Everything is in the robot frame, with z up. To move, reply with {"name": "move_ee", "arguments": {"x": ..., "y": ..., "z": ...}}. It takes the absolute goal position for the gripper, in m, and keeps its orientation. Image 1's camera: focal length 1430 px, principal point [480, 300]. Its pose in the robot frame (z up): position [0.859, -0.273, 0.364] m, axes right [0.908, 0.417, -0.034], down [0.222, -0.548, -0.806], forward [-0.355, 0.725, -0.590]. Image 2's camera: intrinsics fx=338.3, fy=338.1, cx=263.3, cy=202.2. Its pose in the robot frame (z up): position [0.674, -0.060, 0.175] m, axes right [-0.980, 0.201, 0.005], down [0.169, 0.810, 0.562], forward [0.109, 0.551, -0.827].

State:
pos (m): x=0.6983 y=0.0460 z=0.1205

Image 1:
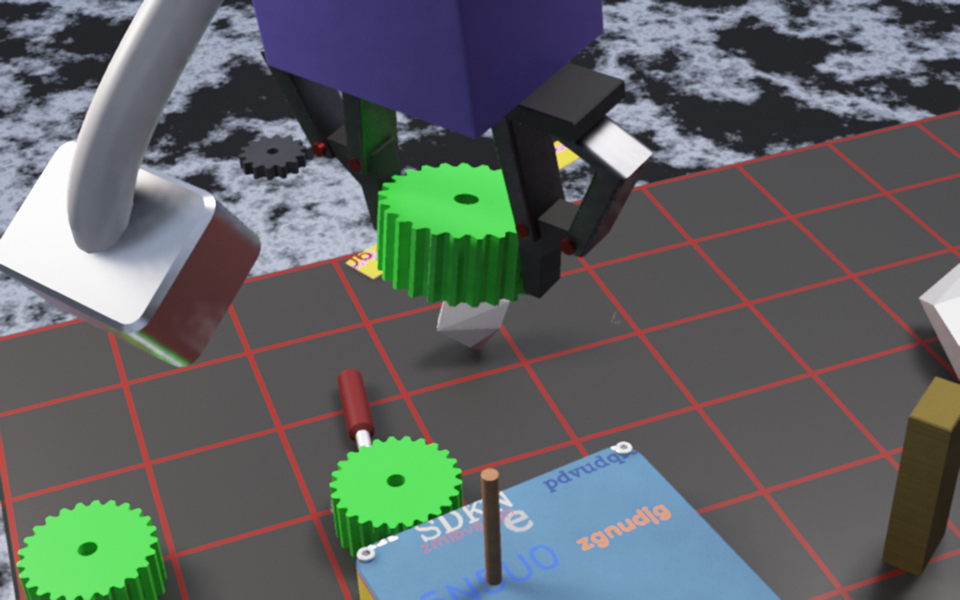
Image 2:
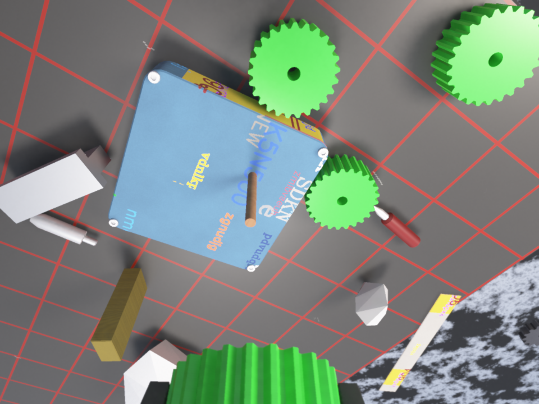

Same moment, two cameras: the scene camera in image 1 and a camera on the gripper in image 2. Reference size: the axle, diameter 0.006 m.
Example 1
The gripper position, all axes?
x=0.6983 y=0.0460 z=0.1205

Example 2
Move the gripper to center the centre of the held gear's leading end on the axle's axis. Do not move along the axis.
{"name": "move_ee", "arguments": {"x": 0.7030, "y": 0.0498, "z": 0.1205}}
